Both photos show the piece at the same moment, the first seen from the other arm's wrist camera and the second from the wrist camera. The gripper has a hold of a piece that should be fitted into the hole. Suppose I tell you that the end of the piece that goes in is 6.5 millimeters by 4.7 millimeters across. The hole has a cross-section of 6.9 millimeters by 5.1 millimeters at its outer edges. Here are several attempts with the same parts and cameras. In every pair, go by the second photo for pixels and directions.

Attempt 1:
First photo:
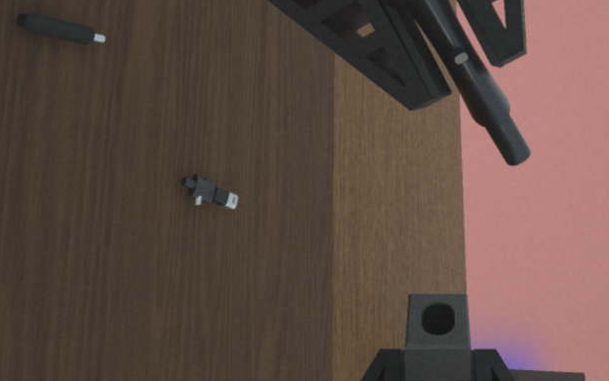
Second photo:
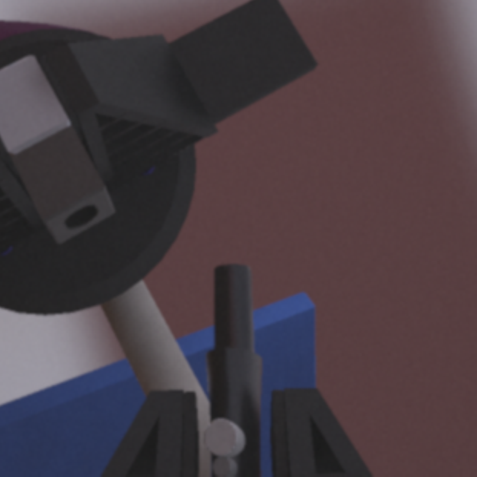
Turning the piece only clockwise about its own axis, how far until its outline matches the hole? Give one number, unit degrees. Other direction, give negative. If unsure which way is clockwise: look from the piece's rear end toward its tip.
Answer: 7.6

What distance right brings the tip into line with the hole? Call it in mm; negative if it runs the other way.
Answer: -14.6

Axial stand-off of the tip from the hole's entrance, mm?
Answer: 21.8 mm

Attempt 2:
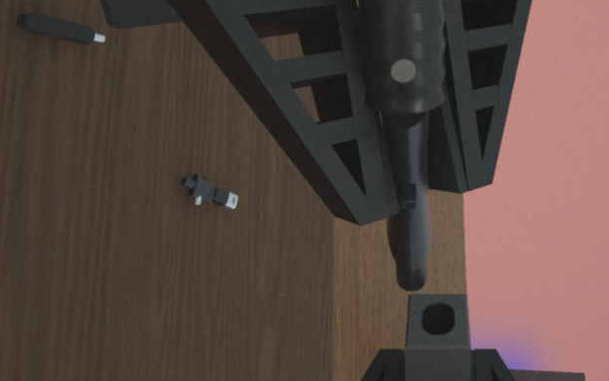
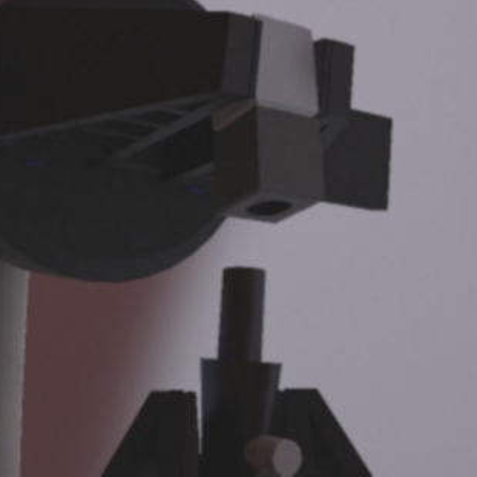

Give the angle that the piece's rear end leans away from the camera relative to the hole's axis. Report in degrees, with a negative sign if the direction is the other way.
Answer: 7.8

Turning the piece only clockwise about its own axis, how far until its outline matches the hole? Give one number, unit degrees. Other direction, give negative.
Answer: 3.4

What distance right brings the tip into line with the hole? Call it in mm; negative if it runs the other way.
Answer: 3.4

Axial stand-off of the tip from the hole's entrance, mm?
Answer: 8.4 mm

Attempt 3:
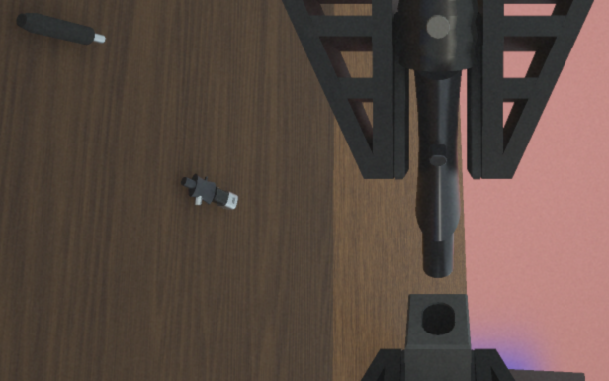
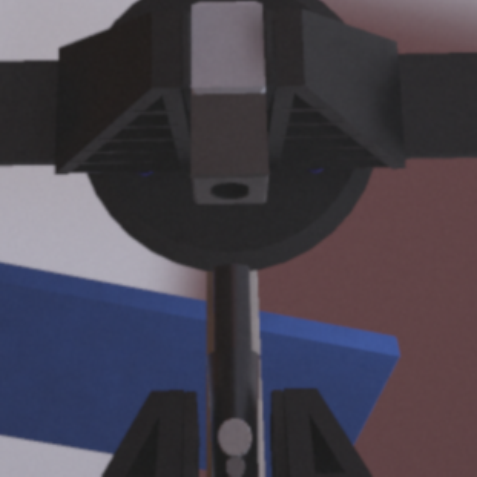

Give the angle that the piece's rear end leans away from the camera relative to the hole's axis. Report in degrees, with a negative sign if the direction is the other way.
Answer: 0.0

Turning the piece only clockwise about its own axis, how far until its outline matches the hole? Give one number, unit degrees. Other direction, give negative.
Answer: 0.0

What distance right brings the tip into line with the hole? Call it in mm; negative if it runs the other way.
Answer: 0.0

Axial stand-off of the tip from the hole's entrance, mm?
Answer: 10.4 mm

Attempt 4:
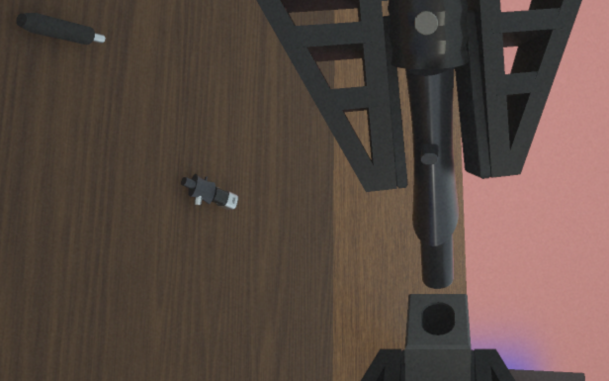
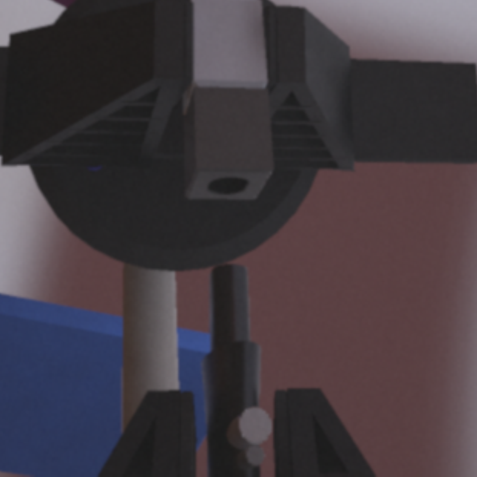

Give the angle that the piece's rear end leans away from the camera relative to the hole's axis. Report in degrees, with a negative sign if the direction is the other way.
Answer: -4.3

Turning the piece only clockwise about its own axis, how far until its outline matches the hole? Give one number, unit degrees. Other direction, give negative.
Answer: -1.8

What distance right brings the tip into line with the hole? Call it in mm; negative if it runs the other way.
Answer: 0.5

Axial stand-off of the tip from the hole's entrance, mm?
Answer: 10.6 mm

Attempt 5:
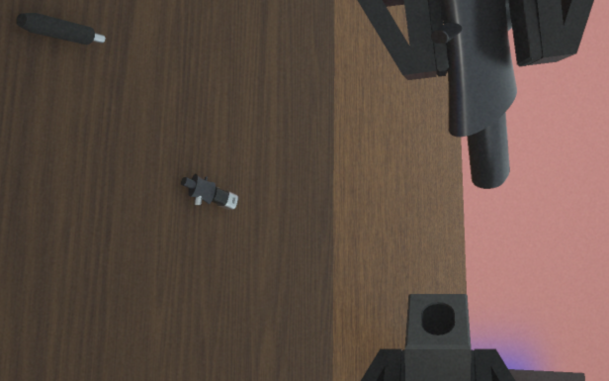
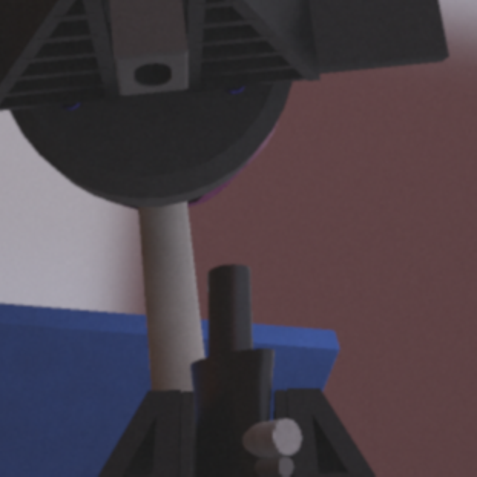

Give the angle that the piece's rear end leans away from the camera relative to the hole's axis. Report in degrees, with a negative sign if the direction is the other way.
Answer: 1.1

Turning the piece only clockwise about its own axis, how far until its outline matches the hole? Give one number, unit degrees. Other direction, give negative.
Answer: -26.2

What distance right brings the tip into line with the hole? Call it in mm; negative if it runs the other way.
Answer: -7.3

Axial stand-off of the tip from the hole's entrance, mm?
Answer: 27.6 mm

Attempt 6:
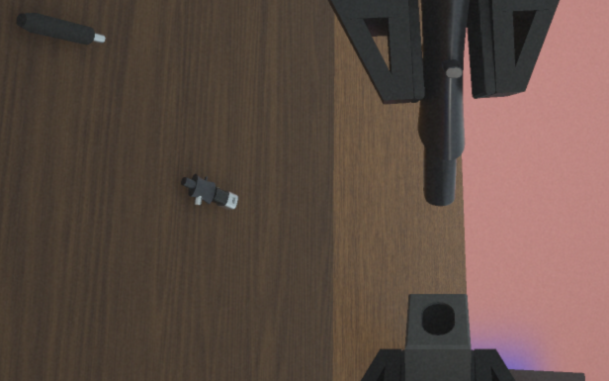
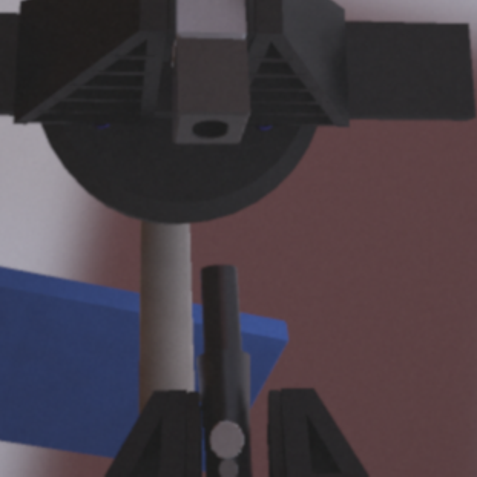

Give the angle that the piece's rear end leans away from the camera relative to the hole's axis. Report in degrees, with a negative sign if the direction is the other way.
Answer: 0.2

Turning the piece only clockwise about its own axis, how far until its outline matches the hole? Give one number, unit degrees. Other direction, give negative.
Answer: 7.1

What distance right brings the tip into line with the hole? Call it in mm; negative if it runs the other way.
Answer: -0.6

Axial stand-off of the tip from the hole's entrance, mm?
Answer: 20.6 mm
